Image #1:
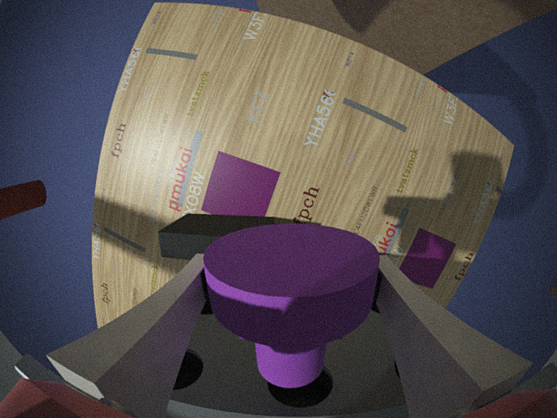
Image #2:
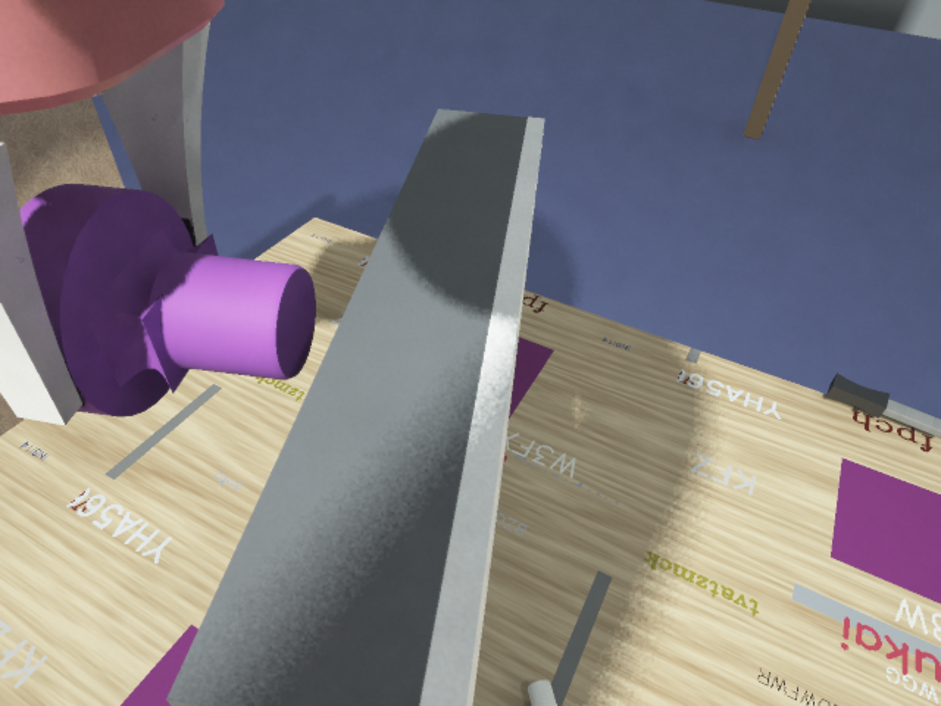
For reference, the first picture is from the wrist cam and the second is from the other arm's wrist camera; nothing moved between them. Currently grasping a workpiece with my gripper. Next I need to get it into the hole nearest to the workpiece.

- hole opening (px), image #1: [300, 381]
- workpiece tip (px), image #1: [290, 363]
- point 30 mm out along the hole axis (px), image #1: [303, 342]
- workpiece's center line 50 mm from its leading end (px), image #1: [291, 268]
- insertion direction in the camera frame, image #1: [0.01, 0.97, 0.22]
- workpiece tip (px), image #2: [297, 323]
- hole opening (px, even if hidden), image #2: [375, 328]
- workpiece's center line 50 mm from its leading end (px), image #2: [109, 301]
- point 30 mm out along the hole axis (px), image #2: [264, 314]
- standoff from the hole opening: 18.7 mm
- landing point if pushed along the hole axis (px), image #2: [369, 332]
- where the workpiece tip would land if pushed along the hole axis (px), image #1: [289, 385]

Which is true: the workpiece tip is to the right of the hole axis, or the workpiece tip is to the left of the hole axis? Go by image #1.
left

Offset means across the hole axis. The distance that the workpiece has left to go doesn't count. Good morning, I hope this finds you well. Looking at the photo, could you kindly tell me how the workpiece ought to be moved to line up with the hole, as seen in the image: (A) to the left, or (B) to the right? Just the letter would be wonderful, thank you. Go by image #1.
B

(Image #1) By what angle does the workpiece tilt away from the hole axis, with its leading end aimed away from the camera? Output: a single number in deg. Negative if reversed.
0

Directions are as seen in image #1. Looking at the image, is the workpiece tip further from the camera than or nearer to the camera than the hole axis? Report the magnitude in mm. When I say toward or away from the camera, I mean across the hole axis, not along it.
nearer, 3.4 mm

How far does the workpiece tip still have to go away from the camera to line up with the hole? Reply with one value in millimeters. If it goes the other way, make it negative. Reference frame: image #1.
+3.4
